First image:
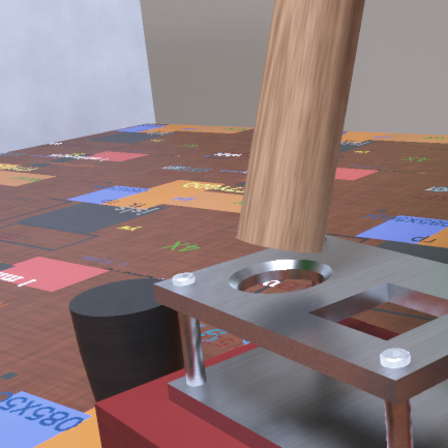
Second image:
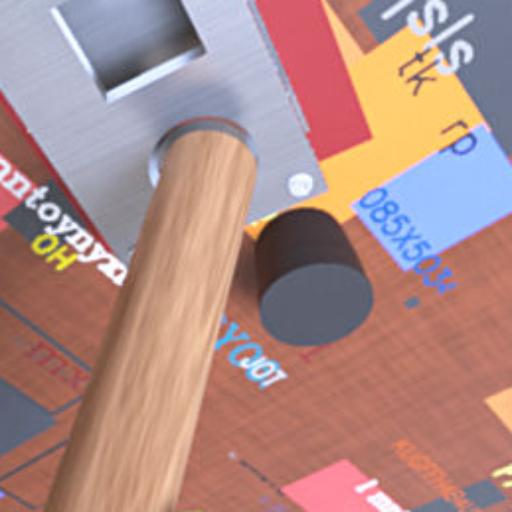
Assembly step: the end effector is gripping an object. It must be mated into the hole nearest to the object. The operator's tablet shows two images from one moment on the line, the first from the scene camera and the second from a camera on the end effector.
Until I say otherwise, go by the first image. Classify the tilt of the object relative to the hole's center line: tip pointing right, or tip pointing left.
Left
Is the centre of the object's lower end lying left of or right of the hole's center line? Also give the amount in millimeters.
Right, 0.5 mm
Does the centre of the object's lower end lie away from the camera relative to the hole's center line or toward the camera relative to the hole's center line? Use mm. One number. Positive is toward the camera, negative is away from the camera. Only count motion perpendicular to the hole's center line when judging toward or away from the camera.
+5.5
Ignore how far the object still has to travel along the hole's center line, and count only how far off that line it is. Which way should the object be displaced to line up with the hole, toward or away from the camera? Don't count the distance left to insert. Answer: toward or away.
away
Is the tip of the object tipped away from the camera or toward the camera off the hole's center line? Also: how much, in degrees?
Toward, 9°
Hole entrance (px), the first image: [280, 275]
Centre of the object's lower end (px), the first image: [279, 243]
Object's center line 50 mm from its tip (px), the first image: [314, 34]
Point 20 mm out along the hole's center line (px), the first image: [273, 197]
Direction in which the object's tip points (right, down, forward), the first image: [-0.17, 0.98, 0.09]
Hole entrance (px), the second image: [203, 165]
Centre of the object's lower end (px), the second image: [210, 168]
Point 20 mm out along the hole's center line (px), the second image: [211, 216]
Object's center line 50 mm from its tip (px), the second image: [160, 337]
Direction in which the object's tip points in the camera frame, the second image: [0.27, -0.77, 0.58]
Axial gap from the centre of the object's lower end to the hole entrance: 9.7 mm
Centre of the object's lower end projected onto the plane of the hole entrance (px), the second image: [206, 145]
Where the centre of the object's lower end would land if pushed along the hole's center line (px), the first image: [283, 282]
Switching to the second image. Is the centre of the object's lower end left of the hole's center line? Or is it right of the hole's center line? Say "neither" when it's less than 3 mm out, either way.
neither
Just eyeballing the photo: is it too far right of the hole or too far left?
It's too far right.
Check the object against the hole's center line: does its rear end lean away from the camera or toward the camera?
Away
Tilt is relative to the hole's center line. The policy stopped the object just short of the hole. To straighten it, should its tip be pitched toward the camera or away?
Its tip should be pitched away from the camera.
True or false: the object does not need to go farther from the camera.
False
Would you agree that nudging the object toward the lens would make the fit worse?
Yes
